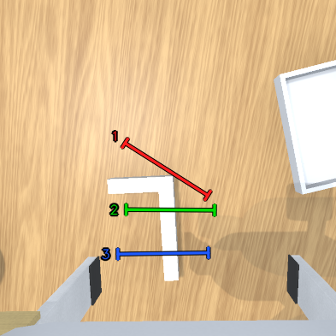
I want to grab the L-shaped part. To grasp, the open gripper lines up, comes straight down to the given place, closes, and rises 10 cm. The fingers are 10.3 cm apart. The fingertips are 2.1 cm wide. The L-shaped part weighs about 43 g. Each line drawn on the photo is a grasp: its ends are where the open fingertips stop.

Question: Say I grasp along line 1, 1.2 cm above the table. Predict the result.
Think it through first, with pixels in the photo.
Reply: Open fingertips: (125, 143) and (207, 195)
Way in: clear.
The fingers overlap it by 0.6 cm from their tips.
They meet a corner or a slope.
That's too steep for friction to hold.
Answer: It slips out as the fingers close.
